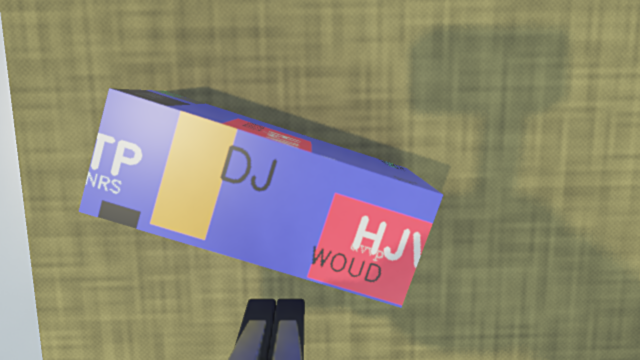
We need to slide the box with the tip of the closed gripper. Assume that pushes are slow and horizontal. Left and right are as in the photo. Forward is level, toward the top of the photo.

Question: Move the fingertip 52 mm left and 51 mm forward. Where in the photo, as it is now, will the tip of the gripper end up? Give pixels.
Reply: (105, 154)

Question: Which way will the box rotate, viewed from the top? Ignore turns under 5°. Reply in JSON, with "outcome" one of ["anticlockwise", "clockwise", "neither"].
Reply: {"outcome": "clockwise"}
